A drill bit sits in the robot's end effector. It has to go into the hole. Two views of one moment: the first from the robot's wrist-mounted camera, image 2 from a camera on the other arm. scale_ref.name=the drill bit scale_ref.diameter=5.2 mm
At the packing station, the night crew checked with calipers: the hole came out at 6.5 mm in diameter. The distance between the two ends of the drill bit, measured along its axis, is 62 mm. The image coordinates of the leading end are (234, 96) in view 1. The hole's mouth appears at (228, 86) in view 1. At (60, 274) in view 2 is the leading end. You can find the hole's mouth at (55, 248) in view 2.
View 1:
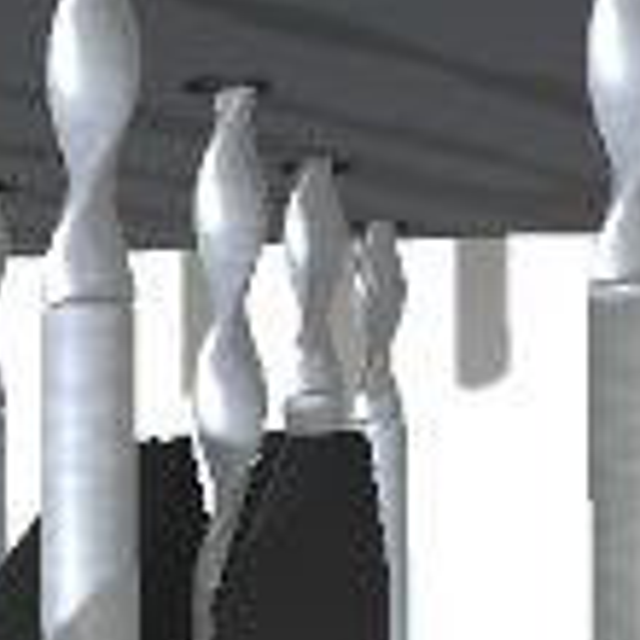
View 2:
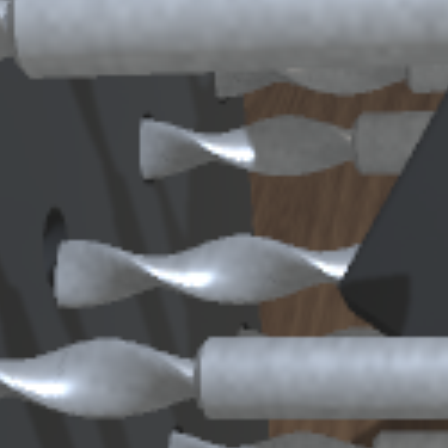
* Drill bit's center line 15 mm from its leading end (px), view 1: (230, 310)
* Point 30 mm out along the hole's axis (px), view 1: (225, 528)
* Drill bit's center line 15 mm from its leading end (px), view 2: (248, 269)
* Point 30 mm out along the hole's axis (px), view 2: (441, 242)
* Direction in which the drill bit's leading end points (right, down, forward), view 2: [-0.96, 0.00, 0.26]
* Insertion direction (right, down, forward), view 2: [-0.97, -0.01, 0.26]
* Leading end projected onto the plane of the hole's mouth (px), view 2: (58, 274)
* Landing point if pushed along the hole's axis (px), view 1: (234, 93)
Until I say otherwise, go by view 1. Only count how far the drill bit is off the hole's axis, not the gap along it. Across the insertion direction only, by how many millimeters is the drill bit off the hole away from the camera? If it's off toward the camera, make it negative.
+2 mm
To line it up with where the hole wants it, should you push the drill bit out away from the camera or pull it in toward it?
Pull in
